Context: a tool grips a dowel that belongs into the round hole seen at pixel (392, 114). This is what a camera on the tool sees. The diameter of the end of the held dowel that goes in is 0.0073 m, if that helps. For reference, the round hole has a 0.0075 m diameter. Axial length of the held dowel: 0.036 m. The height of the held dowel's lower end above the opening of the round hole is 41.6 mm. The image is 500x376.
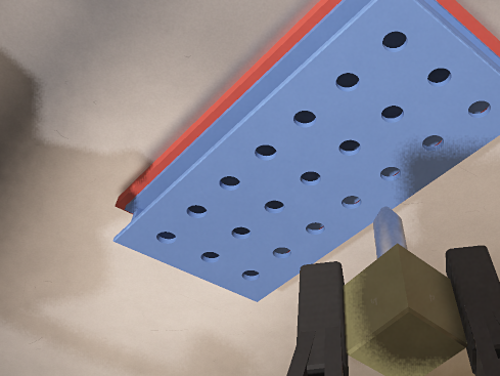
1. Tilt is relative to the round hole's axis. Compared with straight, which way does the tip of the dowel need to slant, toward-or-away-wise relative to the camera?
Toward the camera

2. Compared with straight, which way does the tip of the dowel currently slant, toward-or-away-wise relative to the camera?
Away from the camera
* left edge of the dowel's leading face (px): [380, 211]

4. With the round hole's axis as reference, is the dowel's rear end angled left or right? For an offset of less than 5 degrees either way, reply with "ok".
ok
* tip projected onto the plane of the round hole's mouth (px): [370, 101]
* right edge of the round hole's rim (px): [403, 112]
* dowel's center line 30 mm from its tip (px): [402, 321]
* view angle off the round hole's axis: 43 degrees

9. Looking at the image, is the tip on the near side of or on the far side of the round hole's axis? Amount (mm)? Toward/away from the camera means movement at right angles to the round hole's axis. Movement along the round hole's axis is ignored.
near side, 6.8 mm

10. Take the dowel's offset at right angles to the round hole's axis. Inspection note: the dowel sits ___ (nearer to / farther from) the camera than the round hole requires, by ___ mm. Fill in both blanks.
Nearer to, 6.8 mm
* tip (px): [385, 210]
